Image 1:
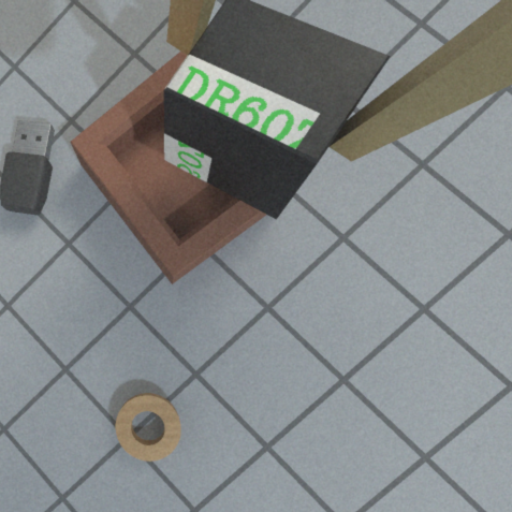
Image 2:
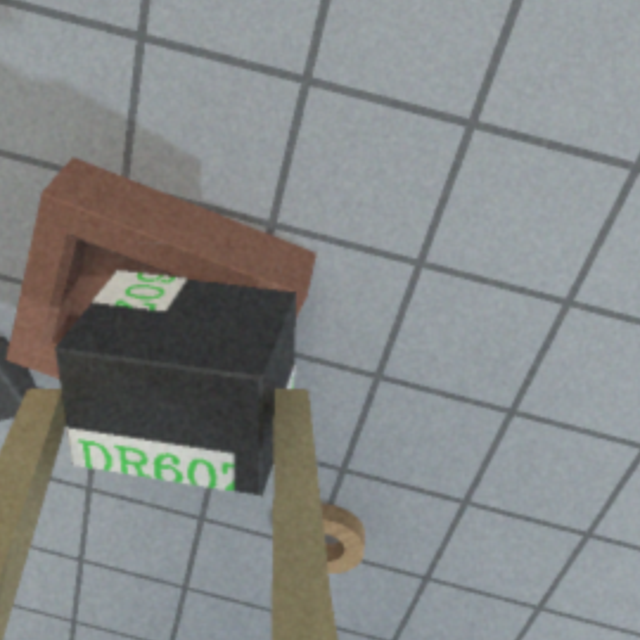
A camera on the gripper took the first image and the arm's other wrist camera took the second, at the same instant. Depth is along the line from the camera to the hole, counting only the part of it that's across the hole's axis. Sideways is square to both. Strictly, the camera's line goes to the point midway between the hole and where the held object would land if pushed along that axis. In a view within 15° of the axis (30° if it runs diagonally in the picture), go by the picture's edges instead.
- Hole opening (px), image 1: (180, 159)
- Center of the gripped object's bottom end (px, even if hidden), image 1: (243, 151)
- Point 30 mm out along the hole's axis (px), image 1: (188, 92)
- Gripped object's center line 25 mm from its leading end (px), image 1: (270, 77)
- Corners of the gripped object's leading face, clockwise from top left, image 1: (214, 90), (326, 142), (275, 217), (167, 160)
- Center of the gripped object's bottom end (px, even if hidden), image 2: (208, 335)
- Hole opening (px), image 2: (146, 330)
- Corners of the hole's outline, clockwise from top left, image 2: (73, 243), (253, 313), (212, 409), (48, 347)
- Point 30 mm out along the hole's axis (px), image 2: (96, 435)
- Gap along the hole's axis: 8.1 mm
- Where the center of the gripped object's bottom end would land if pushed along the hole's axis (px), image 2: (217, 311)
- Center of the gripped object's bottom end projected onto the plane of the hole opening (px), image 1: (237, 166)

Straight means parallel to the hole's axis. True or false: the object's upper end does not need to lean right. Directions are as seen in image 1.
false

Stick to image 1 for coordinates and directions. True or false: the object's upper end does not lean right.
true

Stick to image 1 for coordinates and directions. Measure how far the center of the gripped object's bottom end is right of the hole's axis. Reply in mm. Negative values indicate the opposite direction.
15.9

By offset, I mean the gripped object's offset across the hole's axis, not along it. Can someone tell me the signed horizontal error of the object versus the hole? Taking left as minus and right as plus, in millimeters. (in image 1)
+15.9 mm

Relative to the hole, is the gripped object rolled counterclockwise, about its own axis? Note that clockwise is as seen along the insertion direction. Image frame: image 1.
Yes

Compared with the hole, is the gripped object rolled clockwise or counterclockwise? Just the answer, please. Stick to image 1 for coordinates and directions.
Counterclockwise

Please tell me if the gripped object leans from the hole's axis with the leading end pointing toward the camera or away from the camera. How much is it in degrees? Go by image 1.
Toward, 5°

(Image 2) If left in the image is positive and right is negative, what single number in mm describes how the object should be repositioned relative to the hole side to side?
+11.1 mm

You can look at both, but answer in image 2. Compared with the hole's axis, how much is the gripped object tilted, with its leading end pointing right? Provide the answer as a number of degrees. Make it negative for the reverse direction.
5

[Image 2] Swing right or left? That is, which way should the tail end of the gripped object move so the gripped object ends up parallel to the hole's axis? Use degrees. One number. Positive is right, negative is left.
5
